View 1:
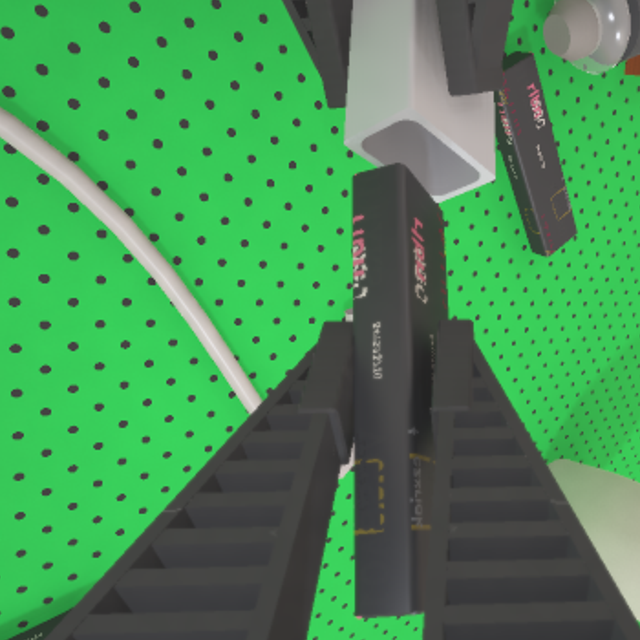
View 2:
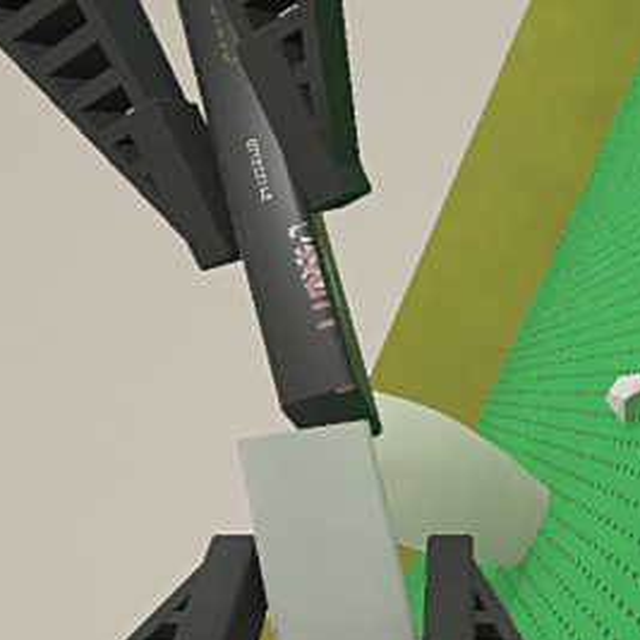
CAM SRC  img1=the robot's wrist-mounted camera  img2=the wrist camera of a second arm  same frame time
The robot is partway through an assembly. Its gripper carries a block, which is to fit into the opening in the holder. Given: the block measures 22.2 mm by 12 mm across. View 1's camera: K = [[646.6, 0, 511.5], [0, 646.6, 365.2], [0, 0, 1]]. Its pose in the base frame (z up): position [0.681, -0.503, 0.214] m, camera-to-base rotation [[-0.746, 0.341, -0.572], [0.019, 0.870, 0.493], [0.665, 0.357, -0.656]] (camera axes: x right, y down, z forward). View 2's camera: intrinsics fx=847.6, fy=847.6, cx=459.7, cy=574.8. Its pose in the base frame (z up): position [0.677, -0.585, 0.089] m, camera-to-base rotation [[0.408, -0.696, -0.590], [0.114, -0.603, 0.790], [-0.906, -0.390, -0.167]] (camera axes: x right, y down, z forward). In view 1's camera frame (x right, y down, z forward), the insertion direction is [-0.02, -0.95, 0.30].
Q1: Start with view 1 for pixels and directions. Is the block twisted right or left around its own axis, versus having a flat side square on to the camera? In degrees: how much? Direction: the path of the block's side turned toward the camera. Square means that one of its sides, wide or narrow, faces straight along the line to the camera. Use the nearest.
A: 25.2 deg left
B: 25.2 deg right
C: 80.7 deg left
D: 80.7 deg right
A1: A
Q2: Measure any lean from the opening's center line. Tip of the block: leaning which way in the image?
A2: Left
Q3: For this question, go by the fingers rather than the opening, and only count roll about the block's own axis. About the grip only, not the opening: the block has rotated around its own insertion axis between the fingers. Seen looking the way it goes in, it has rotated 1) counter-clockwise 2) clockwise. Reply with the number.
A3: 1
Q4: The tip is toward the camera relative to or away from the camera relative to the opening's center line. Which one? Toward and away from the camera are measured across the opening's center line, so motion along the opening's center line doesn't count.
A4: away
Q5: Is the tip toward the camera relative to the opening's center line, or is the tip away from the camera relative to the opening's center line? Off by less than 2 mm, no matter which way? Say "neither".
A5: away
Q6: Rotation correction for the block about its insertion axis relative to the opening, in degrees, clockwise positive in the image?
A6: -16.8
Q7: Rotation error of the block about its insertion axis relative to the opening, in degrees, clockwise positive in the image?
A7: +16.8
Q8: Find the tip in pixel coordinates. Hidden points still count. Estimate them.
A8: [400, 194]
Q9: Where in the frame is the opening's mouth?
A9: [423, 161]
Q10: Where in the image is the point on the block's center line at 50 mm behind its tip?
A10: [407, 423]
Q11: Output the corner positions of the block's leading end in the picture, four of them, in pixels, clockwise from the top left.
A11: [351, 174], [401, 161], [443, 212], [398, 223]
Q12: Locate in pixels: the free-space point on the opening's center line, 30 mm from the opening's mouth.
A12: [420, 291]
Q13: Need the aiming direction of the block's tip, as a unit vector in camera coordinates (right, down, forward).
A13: [-0.08, -0.95, 0.29]
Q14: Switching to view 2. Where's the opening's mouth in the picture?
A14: [303, 463]
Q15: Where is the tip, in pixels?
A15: [336, 423]
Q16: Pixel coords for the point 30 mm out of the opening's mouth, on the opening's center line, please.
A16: [265, 288]
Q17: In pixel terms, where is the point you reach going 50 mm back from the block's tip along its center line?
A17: [263, 153]
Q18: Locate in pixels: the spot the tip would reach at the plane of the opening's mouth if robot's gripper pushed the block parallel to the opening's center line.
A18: [343, 457]
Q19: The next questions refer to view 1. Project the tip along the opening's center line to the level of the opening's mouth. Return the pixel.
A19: [400, 171]
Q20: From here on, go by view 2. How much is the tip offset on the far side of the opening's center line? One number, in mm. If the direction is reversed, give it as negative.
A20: 0.7
